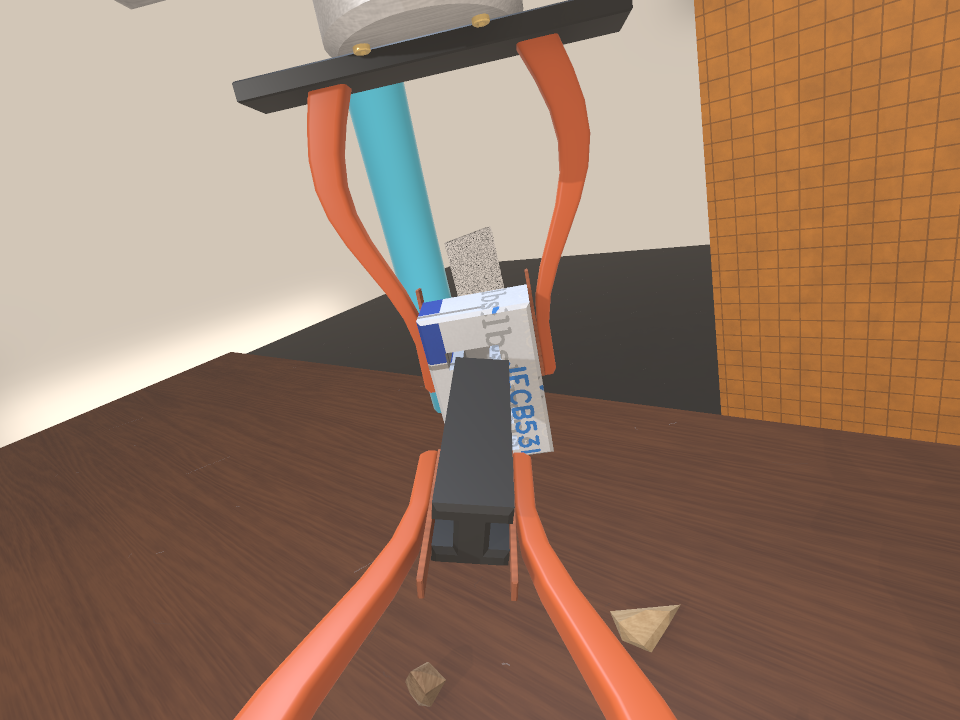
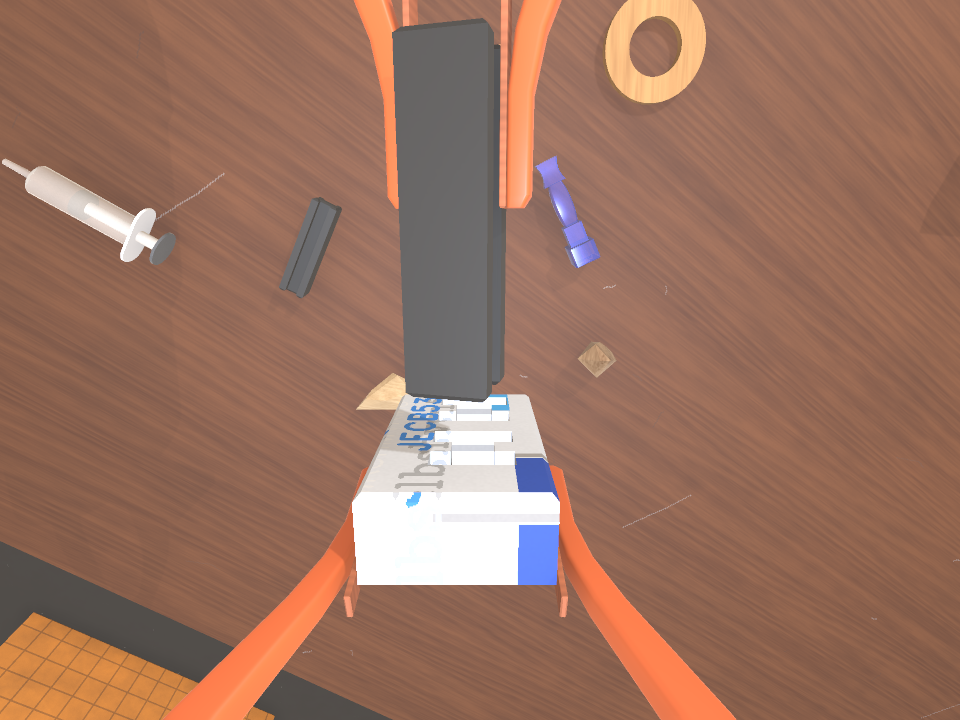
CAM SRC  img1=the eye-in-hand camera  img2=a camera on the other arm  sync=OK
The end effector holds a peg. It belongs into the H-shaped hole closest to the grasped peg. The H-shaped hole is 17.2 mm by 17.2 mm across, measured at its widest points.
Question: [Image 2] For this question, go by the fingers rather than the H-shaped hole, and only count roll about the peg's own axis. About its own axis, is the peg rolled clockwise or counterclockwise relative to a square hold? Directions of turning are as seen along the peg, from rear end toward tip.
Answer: Clockwise
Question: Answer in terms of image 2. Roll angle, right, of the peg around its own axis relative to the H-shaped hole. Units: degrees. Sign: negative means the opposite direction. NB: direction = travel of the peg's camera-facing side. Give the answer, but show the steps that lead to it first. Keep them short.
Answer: Across its tip, its midline runs from [425, 386] to [490, 391]
Matched to the H-shaped hole, that would run from [423, 389] to [491, 389]
So it's rolled about 14° left
So: -14
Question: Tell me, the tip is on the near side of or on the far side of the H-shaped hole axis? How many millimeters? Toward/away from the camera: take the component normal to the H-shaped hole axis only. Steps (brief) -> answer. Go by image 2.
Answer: Image 2: tip at [457, 389], H-shaped hole at [472, 446]
Image 1: tip at [480, 379], H-shaped hole at [476, 372]
Let g be the gap along the axis, d the offset away from image 2's camera, and s the offset to the right in image 2
s ≈ -2.9 mm
In image 2 it looks 10.9 mm out along the axis: 0.91 g + 0.41 d + 0.01 s = 10.9
In image 1 it looks 2.0 mm out along the axis: 0.49 g + 0.84 d + 0.26 s = 2.0
Solving: g = 14.3 mm, d = -5.1 mm
So: 5.1 mm to the near side
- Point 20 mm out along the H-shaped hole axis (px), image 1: [474, 406]
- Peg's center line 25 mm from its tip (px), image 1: [477, 429]
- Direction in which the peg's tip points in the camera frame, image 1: [0.03, -0.46, 0.89]
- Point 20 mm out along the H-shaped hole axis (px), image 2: [472, 353]
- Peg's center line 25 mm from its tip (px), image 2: [456, 256]
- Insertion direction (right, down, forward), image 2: [0.00, 0.97, 0.24]
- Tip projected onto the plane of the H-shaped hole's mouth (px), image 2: [458, 457]
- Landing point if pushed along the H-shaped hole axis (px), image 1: [482, 357]
